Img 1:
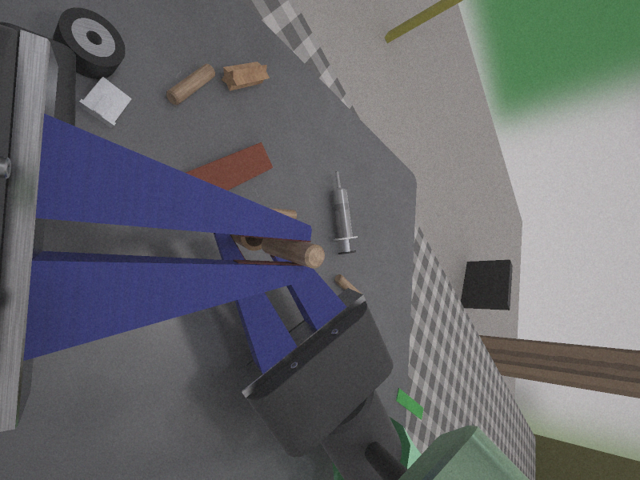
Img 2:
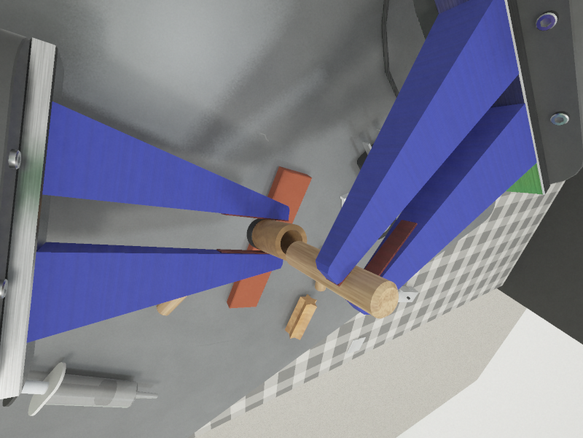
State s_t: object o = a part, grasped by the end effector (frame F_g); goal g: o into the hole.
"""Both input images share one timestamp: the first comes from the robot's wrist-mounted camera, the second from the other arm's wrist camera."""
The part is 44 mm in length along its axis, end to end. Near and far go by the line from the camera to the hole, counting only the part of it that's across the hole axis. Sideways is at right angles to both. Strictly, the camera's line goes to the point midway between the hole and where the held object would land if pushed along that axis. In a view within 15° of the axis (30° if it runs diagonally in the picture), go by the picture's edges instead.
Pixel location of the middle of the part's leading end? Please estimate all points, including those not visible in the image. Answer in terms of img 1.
(269, 244)
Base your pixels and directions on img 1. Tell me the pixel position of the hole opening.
(255, 236)
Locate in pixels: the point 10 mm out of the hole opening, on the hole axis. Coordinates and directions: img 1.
(261, 239)
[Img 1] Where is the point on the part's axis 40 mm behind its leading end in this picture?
(311, 255)
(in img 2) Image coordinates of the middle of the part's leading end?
(295, 252)
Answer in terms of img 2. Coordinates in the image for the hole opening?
(291, 242)
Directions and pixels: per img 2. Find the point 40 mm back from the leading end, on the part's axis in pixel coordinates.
(376, 295)
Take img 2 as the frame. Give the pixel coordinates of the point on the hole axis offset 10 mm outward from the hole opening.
(305, 246)
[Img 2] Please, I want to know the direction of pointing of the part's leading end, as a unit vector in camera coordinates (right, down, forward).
[-0.51, -0.18, 0.84]
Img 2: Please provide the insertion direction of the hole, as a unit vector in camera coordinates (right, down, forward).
[-0.53, -0.09, 0.84]
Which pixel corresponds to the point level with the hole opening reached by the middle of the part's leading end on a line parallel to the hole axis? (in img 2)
(282, 248)
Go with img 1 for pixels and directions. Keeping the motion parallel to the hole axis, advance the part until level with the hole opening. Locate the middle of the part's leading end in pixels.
(262, 241)
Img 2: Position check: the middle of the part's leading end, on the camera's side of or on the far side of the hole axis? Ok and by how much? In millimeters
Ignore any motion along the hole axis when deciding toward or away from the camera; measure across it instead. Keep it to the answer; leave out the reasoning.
camera's side, 3.7 mm
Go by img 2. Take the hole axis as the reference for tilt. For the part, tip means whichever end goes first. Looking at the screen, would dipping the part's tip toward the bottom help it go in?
Yes
